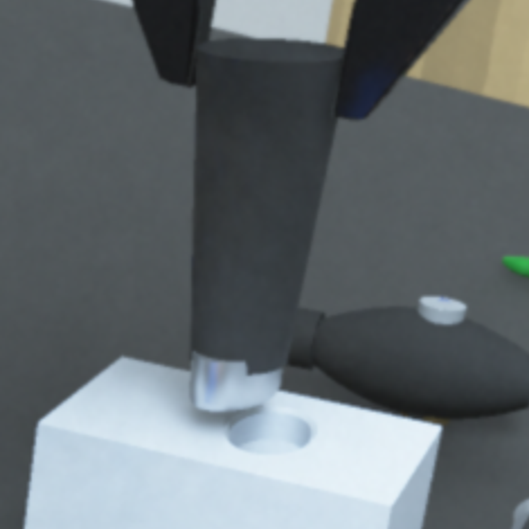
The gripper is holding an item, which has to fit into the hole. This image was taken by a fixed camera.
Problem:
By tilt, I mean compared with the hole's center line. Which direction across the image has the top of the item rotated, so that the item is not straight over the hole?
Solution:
Left
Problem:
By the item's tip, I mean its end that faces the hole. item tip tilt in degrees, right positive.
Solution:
2
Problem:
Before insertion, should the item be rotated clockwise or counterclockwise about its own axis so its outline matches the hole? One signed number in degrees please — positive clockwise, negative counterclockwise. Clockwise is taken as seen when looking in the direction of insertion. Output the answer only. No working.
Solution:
-8
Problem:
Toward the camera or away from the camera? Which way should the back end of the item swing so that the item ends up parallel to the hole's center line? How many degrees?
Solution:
toward, 1°
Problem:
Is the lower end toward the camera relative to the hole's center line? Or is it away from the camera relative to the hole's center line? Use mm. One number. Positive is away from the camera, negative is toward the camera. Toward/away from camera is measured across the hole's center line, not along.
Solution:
1.8
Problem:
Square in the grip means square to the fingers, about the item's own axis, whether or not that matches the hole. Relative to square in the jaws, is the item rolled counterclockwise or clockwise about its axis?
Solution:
clockwise
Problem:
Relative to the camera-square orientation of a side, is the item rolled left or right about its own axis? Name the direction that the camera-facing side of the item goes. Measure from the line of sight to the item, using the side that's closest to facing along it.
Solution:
left
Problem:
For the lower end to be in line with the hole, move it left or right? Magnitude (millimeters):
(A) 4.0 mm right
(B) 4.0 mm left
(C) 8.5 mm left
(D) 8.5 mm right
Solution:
D
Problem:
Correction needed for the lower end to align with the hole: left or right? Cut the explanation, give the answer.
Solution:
right
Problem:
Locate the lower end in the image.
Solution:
x=234, y=393
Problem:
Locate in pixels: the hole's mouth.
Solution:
x=271, y=429
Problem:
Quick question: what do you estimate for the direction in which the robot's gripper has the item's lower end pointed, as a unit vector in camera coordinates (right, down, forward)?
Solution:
[-0.05, 0.94, 0.33]
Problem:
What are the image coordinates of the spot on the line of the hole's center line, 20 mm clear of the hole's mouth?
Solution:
x=287, y=336
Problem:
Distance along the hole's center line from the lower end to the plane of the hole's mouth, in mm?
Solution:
5.9 mm
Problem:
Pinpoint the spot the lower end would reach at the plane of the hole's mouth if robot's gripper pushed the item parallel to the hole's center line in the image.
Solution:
x=230, y=420
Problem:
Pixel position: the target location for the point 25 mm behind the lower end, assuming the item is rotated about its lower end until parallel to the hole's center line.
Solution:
x=253, y=275
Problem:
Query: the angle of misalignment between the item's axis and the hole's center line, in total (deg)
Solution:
3°
